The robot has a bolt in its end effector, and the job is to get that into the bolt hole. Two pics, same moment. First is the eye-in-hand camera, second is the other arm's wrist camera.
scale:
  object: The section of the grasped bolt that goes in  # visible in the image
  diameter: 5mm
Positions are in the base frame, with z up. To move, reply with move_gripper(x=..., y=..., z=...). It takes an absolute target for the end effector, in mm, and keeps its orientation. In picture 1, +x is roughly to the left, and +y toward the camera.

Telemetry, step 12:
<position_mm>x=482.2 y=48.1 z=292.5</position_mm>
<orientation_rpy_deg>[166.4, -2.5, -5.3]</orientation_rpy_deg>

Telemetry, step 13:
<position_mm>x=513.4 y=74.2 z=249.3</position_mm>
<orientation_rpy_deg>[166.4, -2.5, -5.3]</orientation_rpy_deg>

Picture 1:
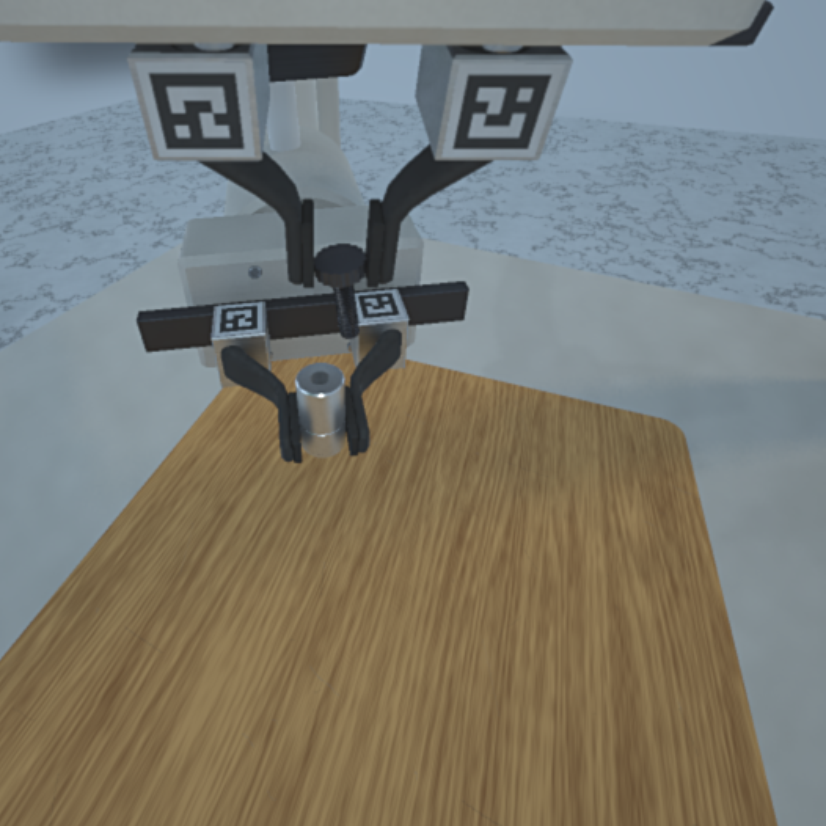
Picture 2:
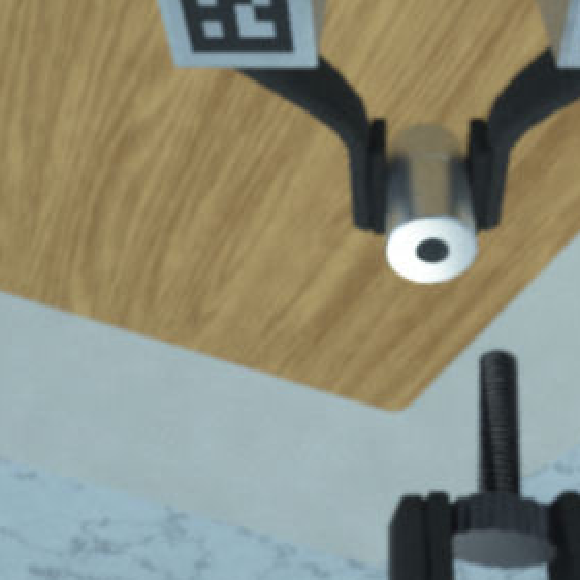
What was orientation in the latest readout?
[166.4, -2.5, -5.3]
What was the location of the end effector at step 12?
x=482.2 y=48.1 z=292.5
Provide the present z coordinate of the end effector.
249.3 mm
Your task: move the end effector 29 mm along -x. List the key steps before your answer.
Now at x=513.4 y=74.2 z=249.3
Move by x=-29.0 y=0.0 z=0.0
x: 513.4 - 29.0 = 484.4
y: 74.2 + 0.0 = 74.2
z: 249.3 + 0.0 = 249.3
So: move_gripper(x=484.4, y=74.2, z=249.3)
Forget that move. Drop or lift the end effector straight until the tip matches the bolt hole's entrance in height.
move_gripper(x=513.4, y=74.2, z=232.6)
